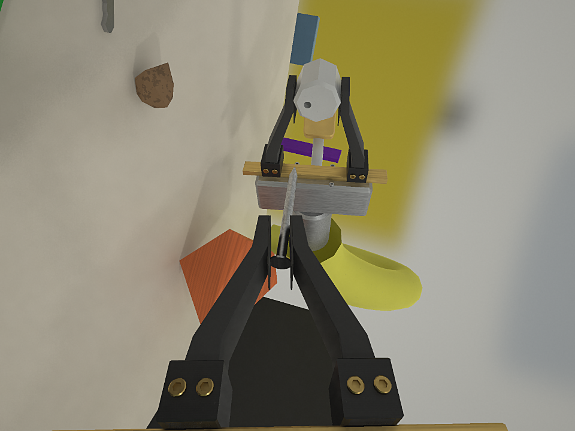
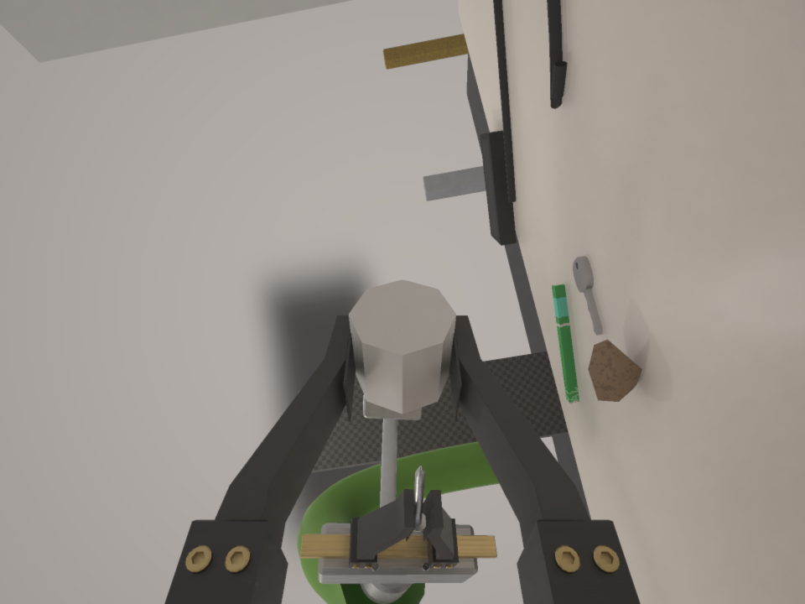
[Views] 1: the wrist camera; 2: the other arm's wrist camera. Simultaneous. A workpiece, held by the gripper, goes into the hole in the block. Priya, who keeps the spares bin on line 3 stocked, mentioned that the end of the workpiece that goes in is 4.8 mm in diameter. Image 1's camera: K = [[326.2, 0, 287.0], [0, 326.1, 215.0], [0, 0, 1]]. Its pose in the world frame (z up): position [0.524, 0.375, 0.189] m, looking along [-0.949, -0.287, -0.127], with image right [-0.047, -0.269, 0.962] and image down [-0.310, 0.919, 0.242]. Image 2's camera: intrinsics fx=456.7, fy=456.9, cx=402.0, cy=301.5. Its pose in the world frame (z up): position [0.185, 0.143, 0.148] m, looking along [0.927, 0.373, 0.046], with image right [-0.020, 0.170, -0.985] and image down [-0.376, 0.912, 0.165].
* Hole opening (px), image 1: x=307, y=105
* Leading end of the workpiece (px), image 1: x=294, y=167
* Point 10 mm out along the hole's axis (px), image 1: x=306, y=113
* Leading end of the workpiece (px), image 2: x=420, y=466
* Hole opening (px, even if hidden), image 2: x=420, y=380
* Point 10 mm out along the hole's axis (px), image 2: x=419, y=397
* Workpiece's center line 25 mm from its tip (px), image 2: x=419, y=490
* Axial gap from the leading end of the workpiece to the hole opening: 68.7 mm
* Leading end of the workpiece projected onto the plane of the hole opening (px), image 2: x=425, y=374
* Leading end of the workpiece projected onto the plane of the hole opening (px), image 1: x=304, y=101
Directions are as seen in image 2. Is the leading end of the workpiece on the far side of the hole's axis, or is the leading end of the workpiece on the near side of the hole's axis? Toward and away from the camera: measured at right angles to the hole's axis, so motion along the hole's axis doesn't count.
Far side
